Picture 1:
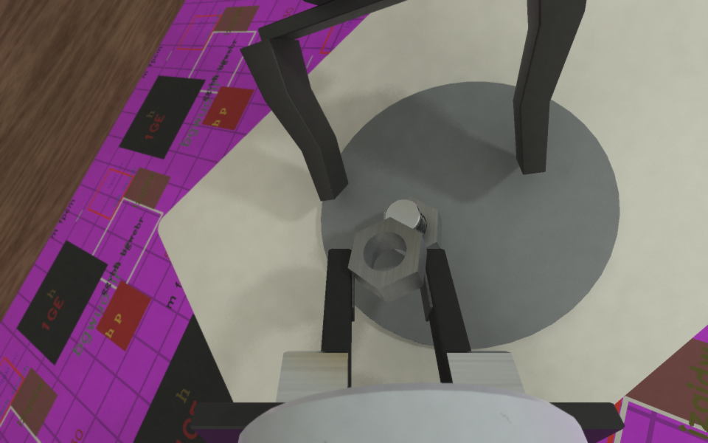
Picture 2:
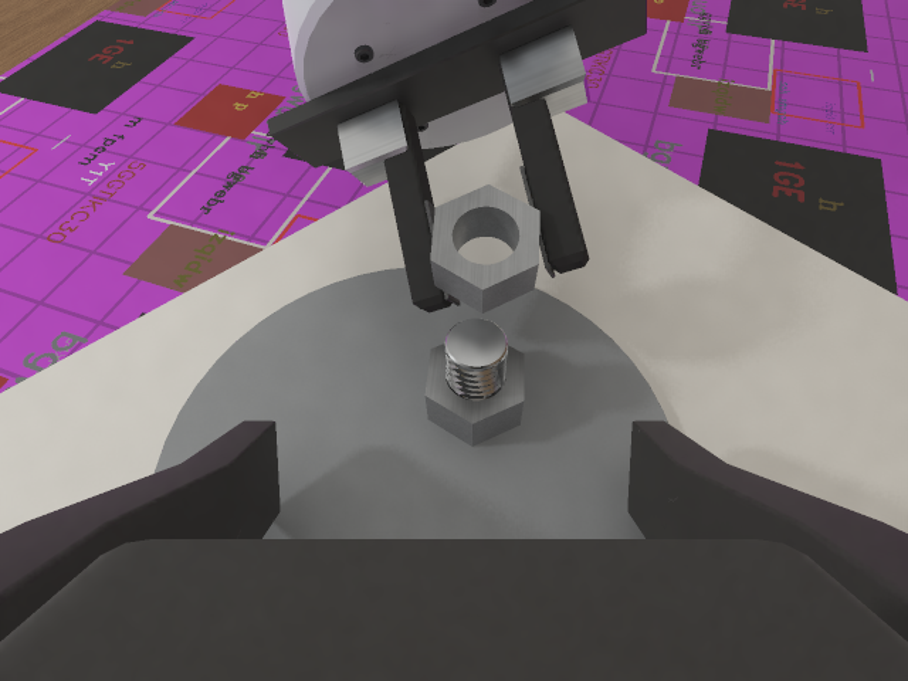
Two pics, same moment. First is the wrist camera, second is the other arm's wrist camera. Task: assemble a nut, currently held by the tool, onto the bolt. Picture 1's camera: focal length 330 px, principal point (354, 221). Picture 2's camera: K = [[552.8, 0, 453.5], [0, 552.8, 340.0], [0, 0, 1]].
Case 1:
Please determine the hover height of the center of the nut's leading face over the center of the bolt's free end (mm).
3.8 mm

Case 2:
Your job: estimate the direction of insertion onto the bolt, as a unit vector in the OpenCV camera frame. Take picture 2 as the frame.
[0.02, 0.59, 0.81]

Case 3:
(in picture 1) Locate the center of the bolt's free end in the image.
(401, 215)

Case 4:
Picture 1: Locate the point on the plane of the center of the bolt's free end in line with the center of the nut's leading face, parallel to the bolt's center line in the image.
(395, 269)

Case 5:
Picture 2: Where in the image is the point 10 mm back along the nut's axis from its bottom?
(485, 242)

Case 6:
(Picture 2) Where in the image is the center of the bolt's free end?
(476, 341)

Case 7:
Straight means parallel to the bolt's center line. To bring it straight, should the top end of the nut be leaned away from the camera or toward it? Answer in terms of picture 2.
Lean it 14 degrees away from the camera.

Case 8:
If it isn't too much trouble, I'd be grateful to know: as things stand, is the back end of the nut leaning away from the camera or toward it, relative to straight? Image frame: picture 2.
Toward

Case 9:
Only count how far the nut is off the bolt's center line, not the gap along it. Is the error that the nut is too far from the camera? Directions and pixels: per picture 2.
Yes

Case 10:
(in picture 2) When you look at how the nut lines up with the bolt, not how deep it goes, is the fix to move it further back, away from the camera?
No

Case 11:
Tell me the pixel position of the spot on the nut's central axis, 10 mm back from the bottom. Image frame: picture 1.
(386, 255)

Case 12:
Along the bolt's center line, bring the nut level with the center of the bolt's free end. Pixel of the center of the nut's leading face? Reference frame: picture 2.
(485, 272)

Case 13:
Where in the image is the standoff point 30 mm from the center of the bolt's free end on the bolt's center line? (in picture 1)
(381, 186)

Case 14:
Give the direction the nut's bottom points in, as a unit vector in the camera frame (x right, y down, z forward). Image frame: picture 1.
[0.32, 0.54, 0.78]

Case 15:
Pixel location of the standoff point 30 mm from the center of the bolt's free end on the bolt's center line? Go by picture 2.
(477, 254)

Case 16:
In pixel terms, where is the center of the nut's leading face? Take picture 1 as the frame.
(392, 267)

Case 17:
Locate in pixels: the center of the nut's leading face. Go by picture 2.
(485, 263)

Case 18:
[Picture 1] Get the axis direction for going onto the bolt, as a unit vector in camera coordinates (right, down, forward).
[0.36, 0.32, 0.88]

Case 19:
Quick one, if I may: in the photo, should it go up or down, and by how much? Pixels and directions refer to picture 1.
Up, 22.7 mm

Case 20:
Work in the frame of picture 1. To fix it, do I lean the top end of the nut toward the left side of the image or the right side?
Left side

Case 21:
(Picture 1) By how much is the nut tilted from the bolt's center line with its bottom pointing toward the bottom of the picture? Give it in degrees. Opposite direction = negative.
14

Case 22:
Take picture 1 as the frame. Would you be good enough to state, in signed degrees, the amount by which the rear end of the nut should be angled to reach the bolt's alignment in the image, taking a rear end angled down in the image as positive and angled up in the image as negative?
+14°
